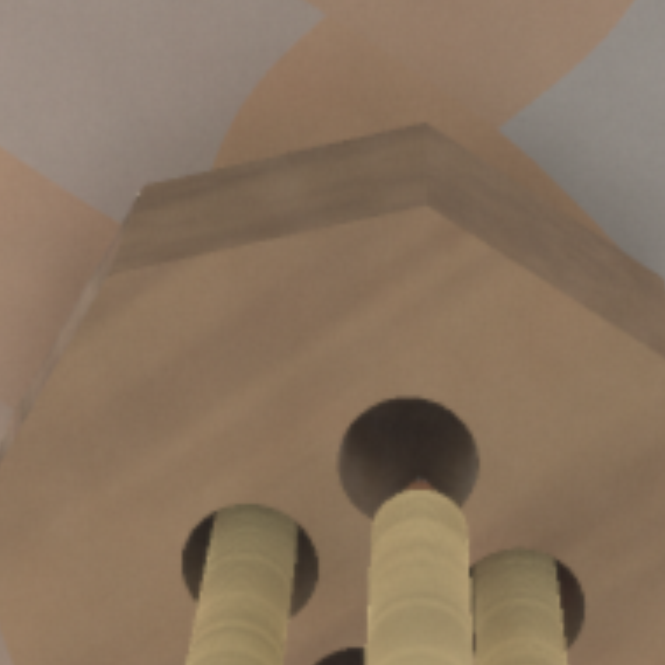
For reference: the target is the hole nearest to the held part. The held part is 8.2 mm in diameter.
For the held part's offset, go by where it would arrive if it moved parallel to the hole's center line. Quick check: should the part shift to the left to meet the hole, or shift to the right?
It should shift to the left.
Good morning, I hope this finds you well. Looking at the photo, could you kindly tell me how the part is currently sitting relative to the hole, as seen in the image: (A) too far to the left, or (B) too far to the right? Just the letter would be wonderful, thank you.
B
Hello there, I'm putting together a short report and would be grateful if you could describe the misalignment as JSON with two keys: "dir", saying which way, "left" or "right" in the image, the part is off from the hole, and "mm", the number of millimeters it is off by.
{"dir": "right", "mm": 1.1}
